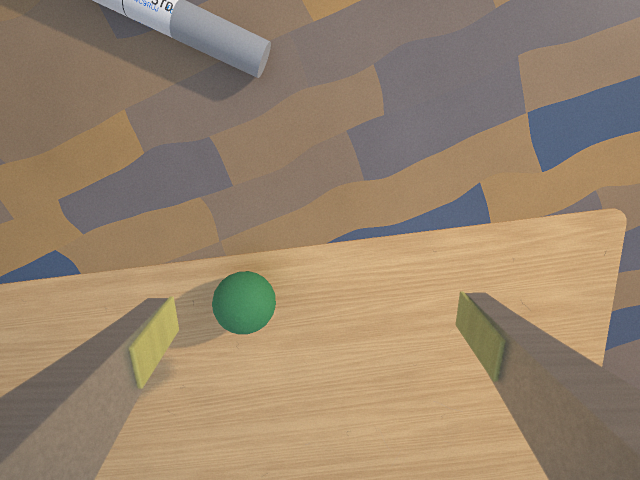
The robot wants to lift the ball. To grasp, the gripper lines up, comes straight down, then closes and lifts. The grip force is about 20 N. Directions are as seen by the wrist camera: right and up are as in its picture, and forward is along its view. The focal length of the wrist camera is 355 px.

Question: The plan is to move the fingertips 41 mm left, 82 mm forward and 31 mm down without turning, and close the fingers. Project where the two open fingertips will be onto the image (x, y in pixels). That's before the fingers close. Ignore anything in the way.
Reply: [163, 338] and [328, 335]

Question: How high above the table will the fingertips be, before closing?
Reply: 18 mm

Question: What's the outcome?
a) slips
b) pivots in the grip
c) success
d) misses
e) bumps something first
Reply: a

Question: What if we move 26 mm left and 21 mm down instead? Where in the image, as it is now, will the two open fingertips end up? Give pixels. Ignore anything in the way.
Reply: [95, 376] and [377, 370]

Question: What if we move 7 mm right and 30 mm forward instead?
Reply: [223, 298] and [446, 294]

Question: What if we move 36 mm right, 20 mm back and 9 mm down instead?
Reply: [279, 362] and [615, 356]

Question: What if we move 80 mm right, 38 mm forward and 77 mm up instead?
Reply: [396, 118] and [606, 116]

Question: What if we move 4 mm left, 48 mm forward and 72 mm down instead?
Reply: [210, 447] and [409, 443]

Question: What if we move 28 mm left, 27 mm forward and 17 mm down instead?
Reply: [134, 342] and [362, 338]

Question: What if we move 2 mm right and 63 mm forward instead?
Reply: [230, 288] and [413, 285]
